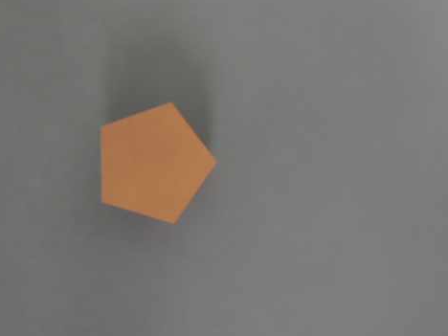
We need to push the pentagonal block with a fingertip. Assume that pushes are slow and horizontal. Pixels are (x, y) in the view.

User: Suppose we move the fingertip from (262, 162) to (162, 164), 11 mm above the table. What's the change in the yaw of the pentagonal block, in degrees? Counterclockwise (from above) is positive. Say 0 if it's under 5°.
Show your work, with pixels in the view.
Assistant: In the view, it goes mostly left.
The center of mass is at (153, 163).
The push's line passes through the center of mass.
Pushing left, through the center of mass, slides it with almost no turn.
Answer: 0
